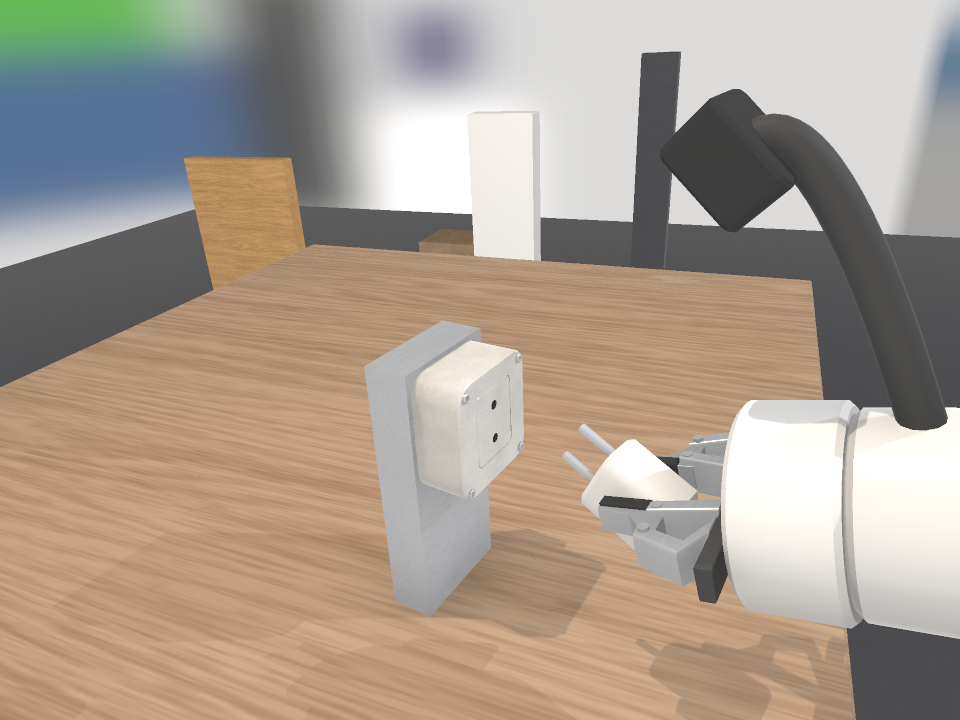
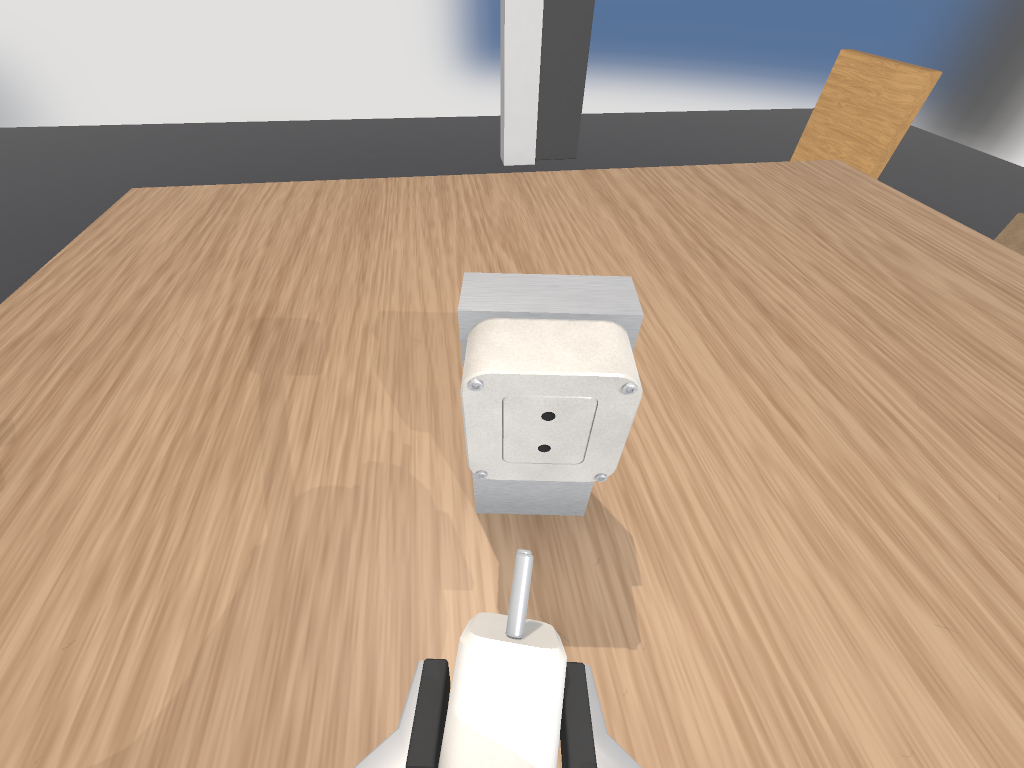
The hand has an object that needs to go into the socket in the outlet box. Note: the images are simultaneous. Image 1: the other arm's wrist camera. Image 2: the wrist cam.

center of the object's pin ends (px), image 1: (572, 440)
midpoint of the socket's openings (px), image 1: (494, 421)
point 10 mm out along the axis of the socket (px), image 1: (511, 426)
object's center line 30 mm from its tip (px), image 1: (624, 485)
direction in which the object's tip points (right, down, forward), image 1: [-0.71, -0.61, 0.36]
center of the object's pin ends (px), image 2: (524, 551)
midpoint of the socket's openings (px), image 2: (546, 433)
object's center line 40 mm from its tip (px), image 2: (502, 725)
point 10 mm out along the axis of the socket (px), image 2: (547, 456)
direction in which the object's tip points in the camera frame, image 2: [0.15, -0.94, 0.31]
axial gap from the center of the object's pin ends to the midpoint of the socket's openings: 46.3 mm
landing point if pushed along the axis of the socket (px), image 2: (524, 419)
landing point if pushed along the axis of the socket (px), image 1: (485, 416)
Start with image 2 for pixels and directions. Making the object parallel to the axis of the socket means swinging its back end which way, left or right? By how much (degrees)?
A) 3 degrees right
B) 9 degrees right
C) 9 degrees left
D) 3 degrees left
B
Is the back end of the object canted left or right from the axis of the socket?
left
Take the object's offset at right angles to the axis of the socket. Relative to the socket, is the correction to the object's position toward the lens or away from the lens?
Away from the lens
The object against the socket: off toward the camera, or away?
toward the camera
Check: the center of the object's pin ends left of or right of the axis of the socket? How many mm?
left, 7.6 mm
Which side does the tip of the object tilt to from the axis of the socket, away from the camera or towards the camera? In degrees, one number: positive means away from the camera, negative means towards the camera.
-25
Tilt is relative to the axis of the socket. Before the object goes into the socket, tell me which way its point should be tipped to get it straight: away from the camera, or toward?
Away
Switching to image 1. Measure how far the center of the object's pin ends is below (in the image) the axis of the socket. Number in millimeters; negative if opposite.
-1.3
